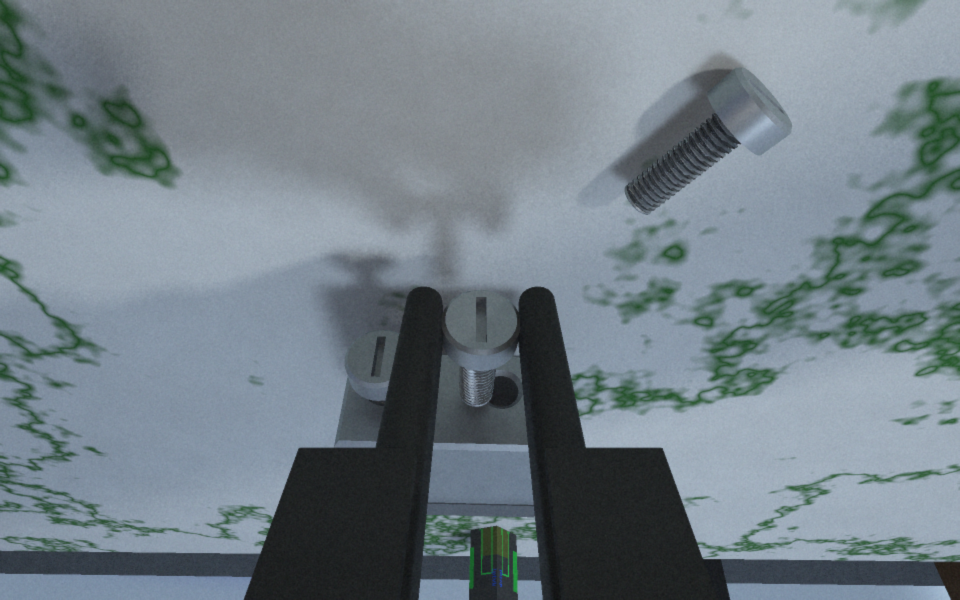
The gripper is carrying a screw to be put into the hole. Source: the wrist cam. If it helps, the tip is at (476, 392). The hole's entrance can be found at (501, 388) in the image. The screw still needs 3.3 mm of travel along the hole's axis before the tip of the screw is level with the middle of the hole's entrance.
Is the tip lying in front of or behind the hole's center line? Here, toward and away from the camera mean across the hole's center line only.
in front
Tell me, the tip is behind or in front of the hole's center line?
in front
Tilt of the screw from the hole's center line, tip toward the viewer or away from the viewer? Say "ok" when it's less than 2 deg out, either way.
ok
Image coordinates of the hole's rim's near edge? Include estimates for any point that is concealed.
(500, 404)
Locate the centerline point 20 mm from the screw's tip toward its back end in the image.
(478, 356)
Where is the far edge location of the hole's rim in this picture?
(501, 373)
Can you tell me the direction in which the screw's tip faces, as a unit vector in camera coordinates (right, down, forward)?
[-0.04, 0.61, 0.79]
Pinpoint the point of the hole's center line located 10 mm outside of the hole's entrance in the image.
(502, 371)
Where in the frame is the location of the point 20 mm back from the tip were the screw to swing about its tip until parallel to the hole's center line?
(476, 355)
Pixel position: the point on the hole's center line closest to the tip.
(501, 383)
